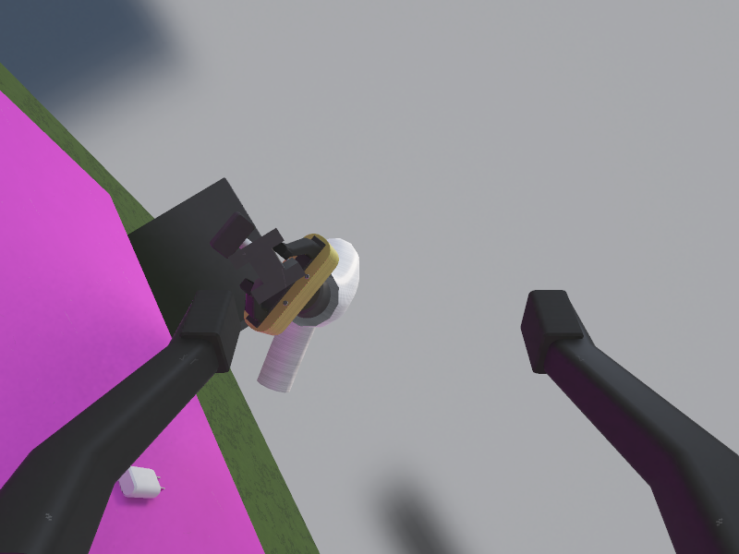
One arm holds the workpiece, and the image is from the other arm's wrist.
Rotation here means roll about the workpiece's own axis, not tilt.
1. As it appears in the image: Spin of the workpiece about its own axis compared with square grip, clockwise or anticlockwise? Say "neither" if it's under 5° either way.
clockwise

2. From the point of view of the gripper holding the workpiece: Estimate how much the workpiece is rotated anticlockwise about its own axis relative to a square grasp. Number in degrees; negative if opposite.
18

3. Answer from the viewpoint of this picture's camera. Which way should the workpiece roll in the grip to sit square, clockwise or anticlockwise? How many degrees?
18° anticlockwise
